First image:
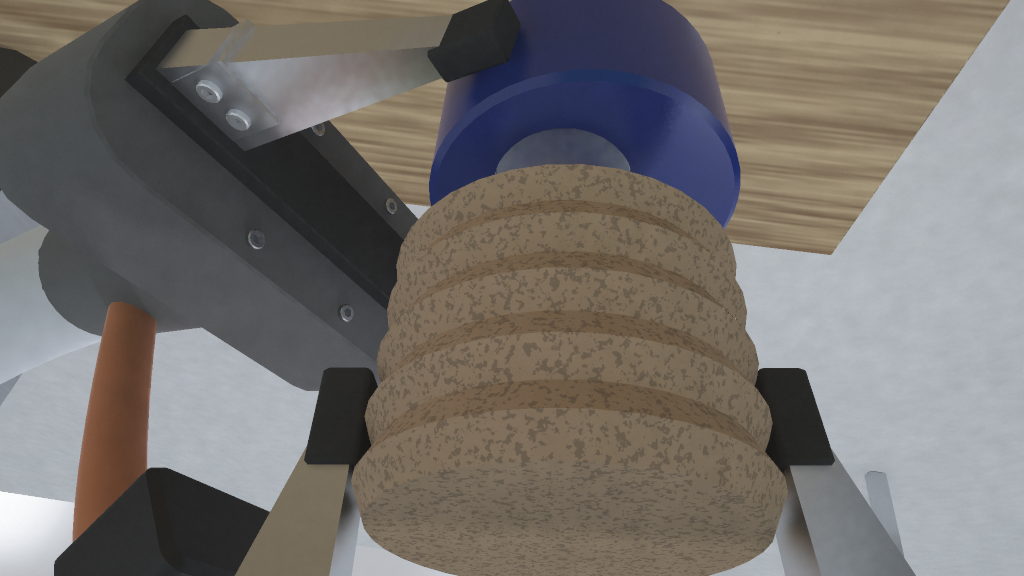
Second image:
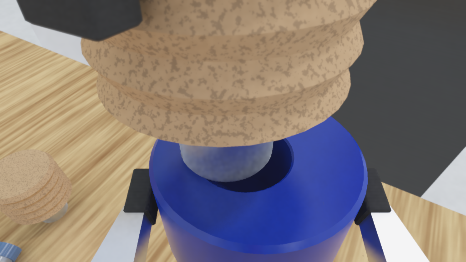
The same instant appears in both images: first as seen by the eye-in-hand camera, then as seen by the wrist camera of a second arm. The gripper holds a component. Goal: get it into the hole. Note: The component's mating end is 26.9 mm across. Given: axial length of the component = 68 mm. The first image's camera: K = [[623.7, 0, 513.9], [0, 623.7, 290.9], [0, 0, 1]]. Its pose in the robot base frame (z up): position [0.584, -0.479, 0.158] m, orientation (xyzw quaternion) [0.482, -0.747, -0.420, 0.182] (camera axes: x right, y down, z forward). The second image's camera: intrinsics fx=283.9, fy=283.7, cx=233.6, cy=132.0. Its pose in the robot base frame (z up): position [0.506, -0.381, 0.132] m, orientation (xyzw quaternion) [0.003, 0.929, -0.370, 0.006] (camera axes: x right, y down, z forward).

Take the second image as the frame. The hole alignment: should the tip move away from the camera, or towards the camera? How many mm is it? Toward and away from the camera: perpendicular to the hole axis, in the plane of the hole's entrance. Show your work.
The second image: tip at (226, 148), hole at (244, 152)
The first image: tip at (562, 181), hole at (566, 200)
Let g be the gap along the axis, d the offset away from the second image's camera, and s the offset to the right in the second image
s ≈ -5.2 mm
In the second image it looks 1.1 mm out along the axis: 0.7 g + 0.71 d + 0.03 s = 1.1
In the first image it looks -3.8 mm out along the axis: 0.69 g - 0.29 d + 0.66 s = -3.8
Solving: g = 0.1 mm, d = 1.6 mm
Answer: 1.6 mm towards
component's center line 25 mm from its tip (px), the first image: (562, 280)
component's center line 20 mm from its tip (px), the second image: (225, 91)
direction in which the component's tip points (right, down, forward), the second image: [0.00, 0.75, 0.66]
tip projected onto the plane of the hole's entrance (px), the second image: (226, 148)
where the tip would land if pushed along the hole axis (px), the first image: (562, 180)
